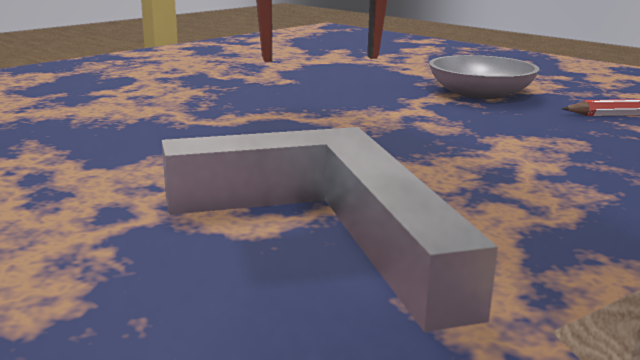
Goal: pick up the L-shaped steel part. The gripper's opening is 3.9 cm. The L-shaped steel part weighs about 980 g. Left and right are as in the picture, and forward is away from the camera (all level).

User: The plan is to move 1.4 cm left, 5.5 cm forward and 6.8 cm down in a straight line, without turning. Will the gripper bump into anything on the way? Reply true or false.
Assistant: true
